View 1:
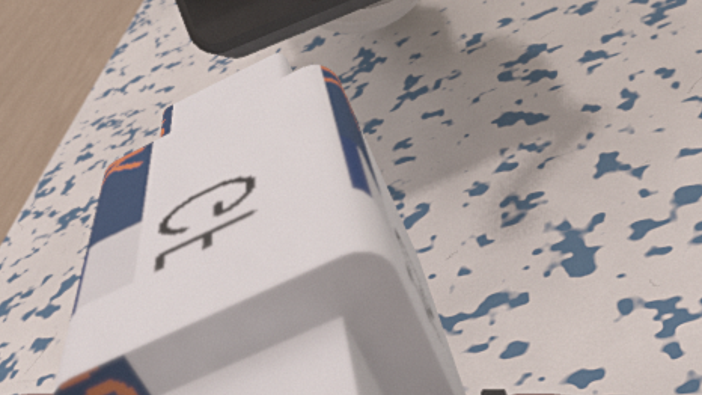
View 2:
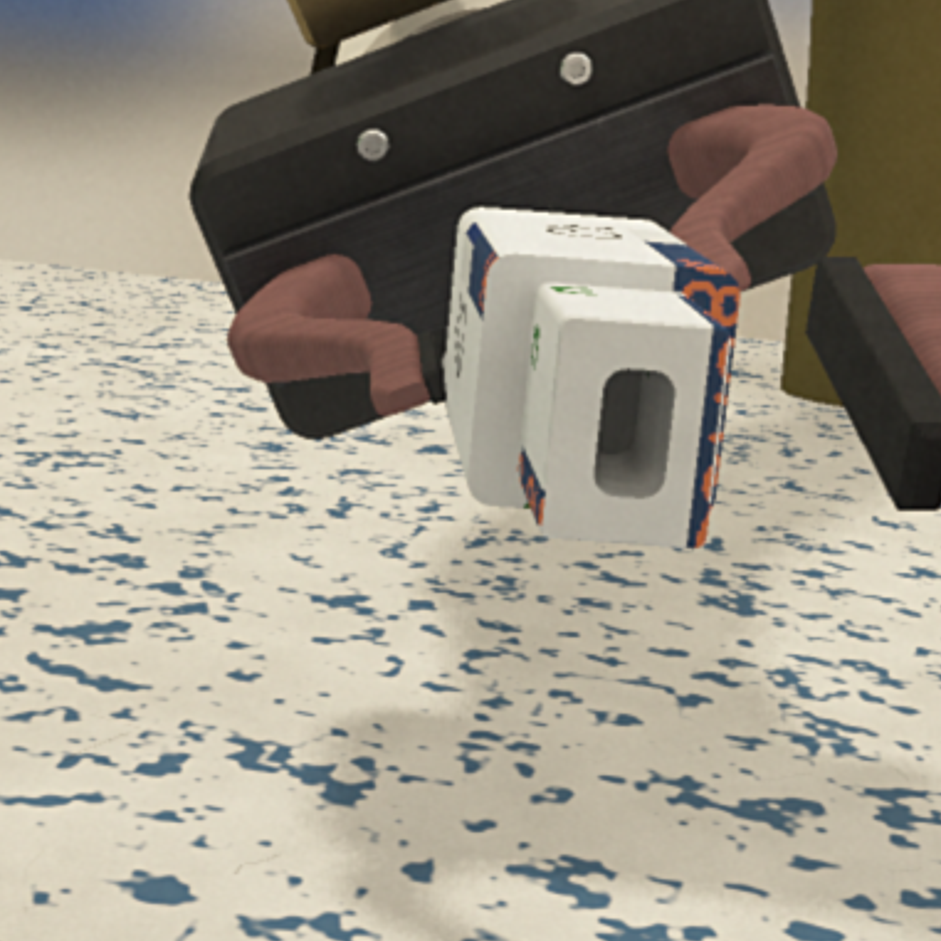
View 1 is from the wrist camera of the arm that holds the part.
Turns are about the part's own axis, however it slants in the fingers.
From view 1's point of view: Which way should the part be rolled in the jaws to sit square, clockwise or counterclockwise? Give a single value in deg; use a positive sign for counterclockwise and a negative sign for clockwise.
-25
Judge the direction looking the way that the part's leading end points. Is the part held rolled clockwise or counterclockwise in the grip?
counterclockwise
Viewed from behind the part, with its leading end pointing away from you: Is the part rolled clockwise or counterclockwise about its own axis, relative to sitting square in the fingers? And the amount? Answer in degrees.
counterclockwise, 25°
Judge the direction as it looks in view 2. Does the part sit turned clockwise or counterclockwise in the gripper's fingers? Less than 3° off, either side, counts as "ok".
clockwise
